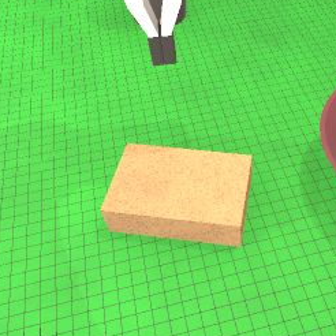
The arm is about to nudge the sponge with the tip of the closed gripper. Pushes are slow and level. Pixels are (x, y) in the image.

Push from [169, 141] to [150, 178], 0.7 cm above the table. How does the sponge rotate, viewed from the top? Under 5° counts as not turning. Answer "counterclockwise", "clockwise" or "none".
counterclockwise
